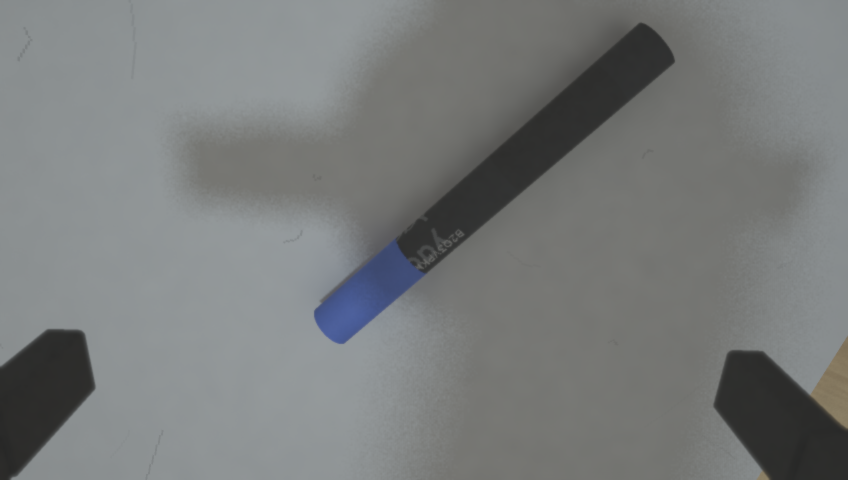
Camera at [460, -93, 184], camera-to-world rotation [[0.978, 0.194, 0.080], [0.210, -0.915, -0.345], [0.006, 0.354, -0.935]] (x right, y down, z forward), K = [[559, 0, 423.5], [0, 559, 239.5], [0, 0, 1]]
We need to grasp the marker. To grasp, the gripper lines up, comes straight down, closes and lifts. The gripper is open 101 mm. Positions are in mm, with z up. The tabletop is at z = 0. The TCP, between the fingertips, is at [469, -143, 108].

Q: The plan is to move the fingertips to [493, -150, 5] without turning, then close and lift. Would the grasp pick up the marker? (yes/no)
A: yes

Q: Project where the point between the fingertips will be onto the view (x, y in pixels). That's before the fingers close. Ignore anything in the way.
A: [481, 226]

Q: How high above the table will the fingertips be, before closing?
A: 5 mm

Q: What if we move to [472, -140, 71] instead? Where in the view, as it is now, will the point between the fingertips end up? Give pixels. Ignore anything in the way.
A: [427, 264]

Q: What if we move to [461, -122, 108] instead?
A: [385, 237]
